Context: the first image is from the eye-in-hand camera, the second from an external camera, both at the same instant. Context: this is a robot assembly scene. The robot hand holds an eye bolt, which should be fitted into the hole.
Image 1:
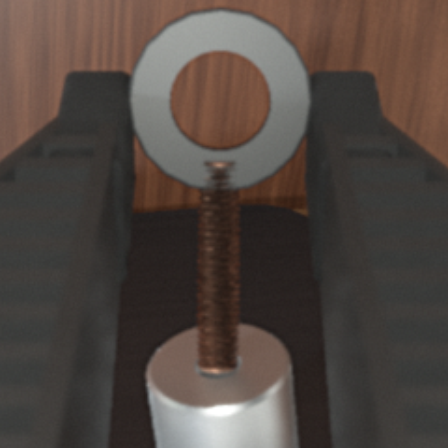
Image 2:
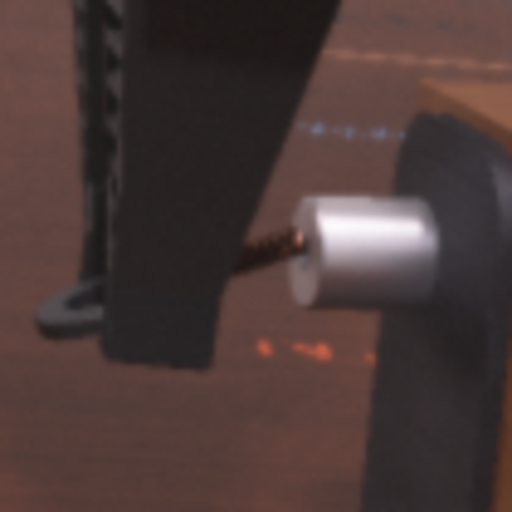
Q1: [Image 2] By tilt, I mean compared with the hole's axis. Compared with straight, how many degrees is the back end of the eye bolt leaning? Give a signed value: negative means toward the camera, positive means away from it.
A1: +10.7°
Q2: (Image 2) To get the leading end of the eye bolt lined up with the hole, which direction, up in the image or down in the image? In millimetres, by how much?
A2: Down, 1 mm
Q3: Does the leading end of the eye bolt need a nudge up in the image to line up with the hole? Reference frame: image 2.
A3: No
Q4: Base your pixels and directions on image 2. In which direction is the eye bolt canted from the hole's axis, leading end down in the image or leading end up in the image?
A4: Up
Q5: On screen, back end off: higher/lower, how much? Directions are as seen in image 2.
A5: Lower, 19.1°
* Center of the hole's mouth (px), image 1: (217, 363)
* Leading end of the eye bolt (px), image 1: (217, 367)
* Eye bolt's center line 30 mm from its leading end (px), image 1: (220, 45)
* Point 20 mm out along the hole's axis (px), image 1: (195, 181)
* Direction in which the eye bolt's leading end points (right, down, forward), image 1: [-0.01, 0.99, 0.10]
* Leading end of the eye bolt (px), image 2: (299, 240)
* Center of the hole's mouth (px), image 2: (304, 253)
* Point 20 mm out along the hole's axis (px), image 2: (145, 248)
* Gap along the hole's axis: 1 mm
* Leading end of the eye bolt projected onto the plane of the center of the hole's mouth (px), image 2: (305, 241)
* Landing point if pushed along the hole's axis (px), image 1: (218, 373)
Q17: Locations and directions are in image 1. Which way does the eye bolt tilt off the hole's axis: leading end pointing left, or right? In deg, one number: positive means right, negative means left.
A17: -7.3
